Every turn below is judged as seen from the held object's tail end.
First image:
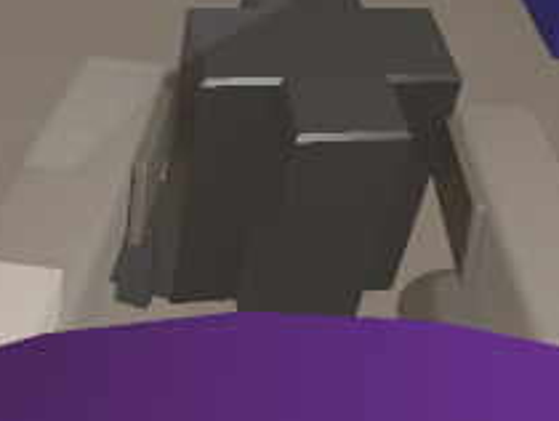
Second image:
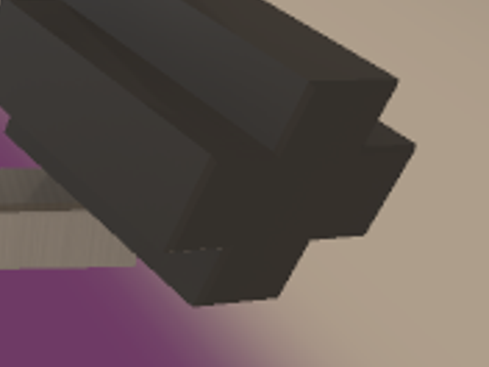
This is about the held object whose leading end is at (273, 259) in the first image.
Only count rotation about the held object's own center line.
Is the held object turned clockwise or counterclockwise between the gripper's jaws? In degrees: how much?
15° counterclockwise
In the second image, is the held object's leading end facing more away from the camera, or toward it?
toward
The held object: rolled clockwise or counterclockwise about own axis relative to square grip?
counterclockwise
